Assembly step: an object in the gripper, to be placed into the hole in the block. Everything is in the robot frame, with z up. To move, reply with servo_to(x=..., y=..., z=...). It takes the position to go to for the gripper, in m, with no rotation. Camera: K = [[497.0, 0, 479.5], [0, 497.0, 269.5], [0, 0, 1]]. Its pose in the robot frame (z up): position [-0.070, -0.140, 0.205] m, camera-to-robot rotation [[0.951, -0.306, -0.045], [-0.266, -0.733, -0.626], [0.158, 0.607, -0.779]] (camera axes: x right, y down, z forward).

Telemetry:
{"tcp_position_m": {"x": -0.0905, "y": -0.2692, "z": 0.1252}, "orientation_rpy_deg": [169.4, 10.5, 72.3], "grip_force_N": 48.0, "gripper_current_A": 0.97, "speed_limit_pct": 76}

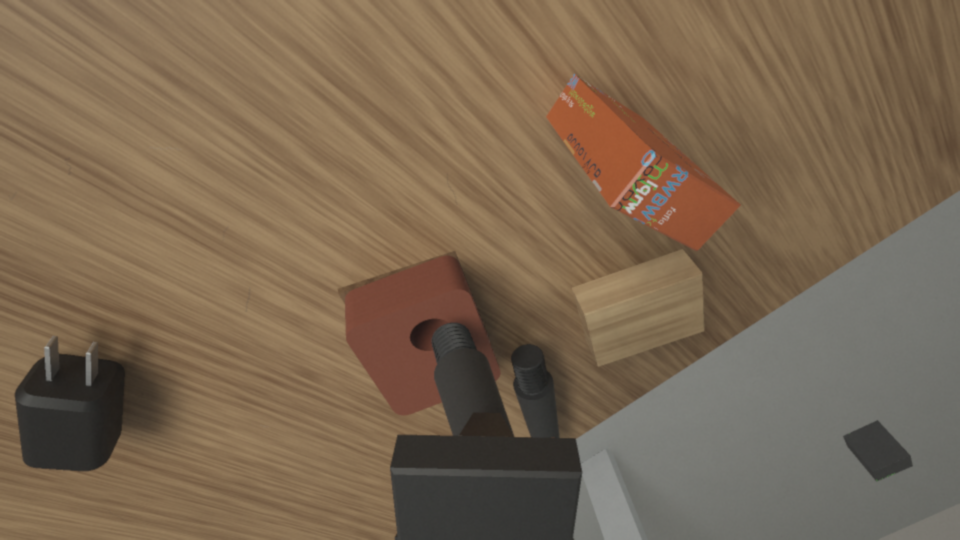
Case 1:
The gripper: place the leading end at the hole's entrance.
servo_to(x=-0.0977, y=-0.2680, z=0.1214)

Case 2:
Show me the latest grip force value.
48.0 N
